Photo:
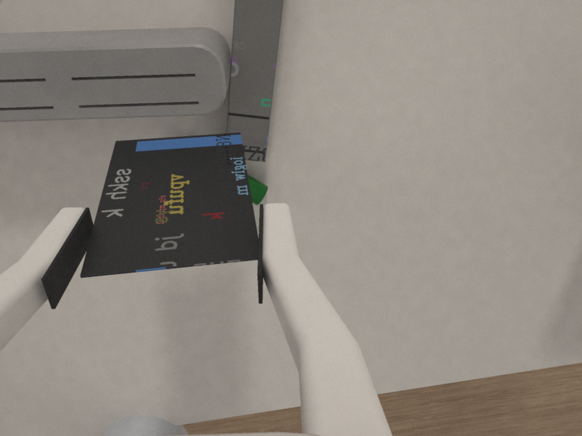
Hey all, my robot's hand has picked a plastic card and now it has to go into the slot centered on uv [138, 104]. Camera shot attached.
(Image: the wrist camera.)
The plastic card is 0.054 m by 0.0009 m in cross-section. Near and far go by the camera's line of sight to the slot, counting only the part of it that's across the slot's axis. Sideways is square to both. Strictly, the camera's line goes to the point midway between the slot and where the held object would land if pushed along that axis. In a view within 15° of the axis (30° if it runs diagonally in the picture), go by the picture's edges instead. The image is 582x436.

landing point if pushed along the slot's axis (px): (184, 124)
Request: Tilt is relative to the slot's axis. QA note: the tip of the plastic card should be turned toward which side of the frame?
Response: Right
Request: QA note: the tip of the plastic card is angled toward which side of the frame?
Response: Left
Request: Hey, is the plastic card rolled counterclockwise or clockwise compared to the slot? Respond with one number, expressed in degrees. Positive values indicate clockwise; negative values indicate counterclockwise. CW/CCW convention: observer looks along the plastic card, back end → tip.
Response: +1
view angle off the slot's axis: 24°
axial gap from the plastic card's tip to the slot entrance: 15 mm
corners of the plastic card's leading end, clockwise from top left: (119, 140), (237, 132), (237, 134), (119, 142)
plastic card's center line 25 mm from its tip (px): (177, 166)
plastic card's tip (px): (179, 137)
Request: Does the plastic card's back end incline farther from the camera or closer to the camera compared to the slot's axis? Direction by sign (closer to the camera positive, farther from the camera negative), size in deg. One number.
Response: 0
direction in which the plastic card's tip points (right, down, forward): [-0.16, -0.59, 0.79]
